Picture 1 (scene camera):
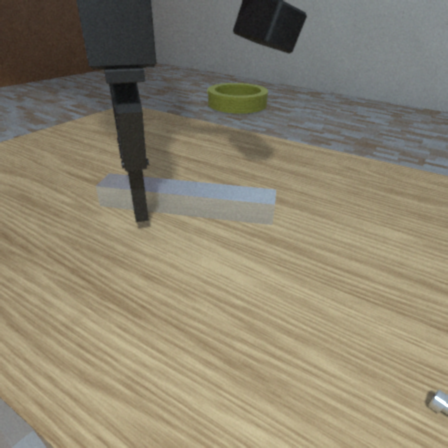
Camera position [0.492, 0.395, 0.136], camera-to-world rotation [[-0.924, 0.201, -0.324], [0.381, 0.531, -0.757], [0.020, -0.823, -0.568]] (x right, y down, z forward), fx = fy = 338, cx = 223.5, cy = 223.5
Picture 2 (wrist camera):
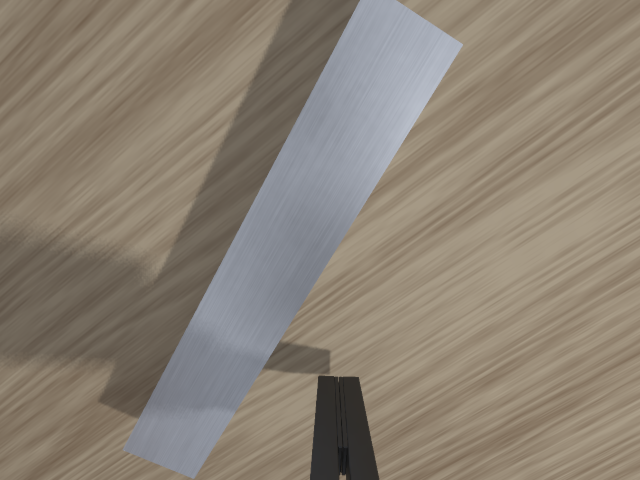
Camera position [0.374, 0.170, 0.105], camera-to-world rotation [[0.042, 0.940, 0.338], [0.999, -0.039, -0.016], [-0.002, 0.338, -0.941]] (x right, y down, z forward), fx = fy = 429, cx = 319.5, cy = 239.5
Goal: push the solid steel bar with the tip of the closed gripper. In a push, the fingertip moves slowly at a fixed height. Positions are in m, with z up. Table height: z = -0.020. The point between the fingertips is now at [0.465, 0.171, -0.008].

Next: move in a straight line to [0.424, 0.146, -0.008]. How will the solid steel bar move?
It slides, and turns clockwise by about 15° (seen from above).

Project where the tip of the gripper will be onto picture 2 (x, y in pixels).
[247, 272]

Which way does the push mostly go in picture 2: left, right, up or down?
up

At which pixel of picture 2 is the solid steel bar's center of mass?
[267, 267]
